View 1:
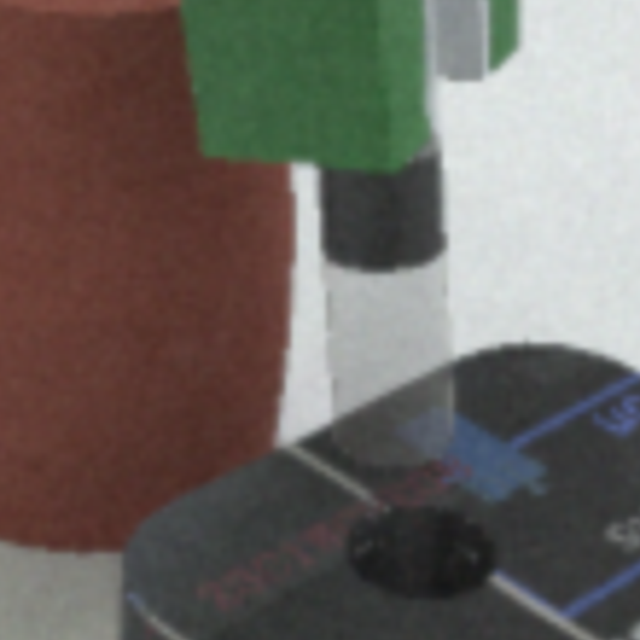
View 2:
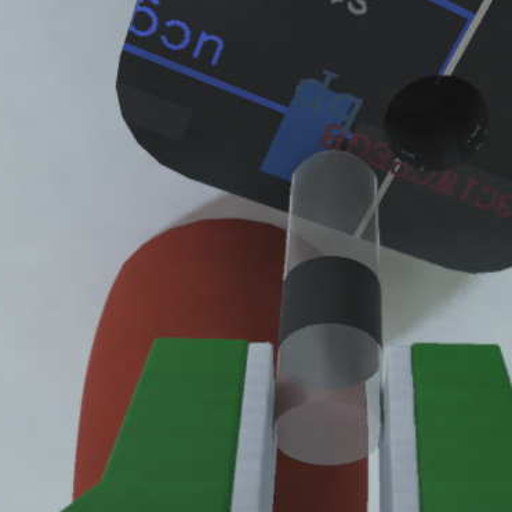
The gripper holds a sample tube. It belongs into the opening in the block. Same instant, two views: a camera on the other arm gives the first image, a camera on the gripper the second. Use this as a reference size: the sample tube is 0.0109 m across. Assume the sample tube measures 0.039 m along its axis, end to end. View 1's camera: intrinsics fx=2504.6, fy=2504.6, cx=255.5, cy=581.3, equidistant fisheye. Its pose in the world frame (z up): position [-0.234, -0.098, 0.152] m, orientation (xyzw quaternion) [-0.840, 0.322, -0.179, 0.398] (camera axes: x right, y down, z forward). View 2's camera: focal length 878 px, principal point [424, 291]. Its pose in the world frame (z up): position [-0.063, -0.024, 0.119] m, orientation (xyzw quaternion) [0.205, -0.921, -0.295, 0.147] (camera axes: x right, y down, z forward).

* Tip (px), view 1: [394, 443]
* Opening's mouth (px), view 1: [421, 551]
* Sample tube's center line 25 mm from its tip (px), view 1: [380, 187]
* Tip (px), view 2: [334, 181]
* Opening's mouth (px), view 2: [436, 124]
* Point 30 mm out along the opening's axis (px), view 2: [485, 262]
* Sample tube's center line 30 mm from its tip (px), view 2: [330, 365]
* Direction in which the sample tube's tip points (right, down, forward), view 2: [-0.05, -0.73, 0.68]
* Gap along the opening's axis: 1.1 mm
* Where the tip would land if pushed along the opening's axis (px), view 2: [334, 177]
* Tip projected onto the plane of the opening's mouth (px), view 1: [394, 453]
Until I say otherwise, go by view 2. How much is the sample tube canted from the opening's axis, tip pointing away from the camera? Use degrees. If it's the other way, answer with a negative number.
-8
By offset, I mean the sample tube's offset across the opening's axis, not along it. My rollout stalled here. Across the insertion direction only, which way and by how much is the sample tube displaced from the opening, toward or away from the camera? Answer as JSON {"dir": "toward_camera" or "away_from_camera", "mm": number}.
{"dir": "away_from_camera", "mm": 3.9}
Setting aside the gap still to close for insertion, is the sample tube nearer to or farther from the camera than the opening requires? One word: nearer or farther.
farther
